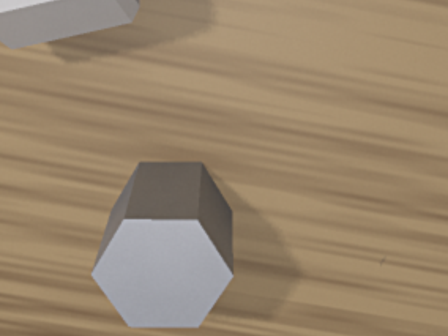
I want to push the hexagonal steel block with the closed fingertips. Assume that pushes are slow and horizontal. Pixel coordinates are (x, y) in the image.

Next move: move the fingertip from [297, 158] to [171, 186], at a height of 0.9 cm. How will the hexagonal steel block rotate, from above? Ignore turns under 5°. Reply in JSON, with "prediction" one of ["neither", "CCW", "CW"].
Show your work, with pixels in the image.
In the image, it goes mostly left.
The center of mass is at [167, 240]. Projected to the push's height, it's at [169, 223].
The push's line passes above the center of mass.
Pushing left, above the center of mass, turns it counterclockwise.
Answer: {"prediction": "CCW"}
